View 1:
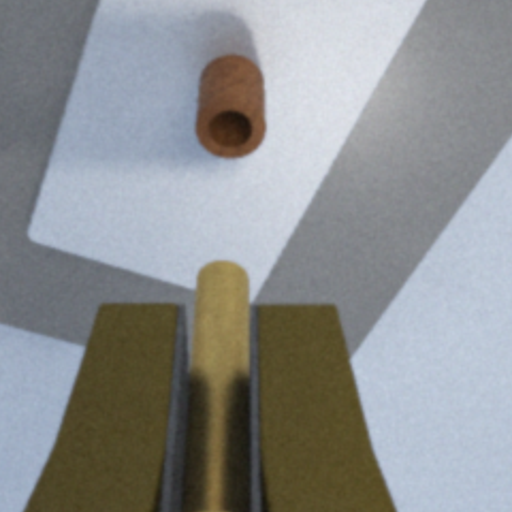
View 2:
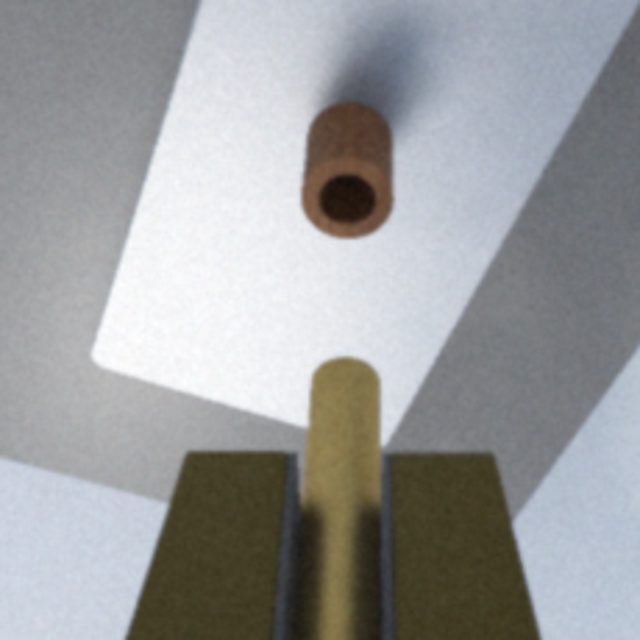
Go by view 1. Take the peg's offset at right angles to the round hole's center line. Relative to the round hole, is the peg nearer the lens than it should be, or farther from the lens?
Farther
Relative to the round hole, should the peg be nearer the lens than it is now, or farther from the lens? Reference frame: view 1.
Nearer
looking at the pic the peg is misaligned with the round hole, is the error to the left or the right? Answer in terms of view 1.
to the left
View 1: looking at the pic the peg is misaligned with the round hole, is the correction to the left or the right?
to the right
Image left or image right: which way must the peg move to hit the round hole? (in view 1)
Image right
